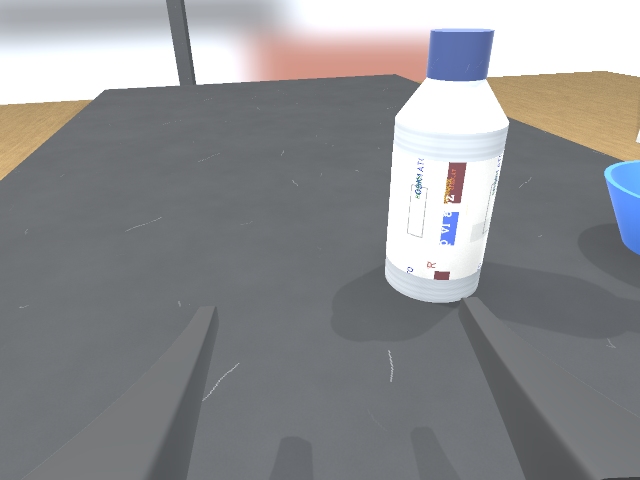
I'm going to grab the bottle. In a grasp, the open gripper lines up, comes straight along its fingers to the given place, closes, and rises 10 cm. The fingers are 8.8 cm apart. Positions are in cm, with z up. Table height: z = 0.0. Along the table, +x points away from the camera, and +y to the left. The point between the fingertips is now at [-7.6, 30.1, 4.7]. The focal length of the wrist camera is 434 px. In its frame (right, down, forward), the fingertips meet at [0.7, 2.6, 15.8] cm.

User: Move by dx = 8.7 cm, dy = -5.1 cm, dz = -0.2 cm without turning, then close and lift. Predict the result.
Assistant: It's held firmly, and lifts cleanly.

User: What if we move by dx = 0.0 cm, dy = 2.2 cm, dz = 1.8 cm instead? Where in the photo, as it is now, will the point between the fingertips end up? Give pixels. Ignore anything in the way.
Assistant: [275, 268]

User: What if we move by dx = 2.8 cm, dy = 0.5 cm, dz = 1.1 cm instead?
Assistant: [325, 246]
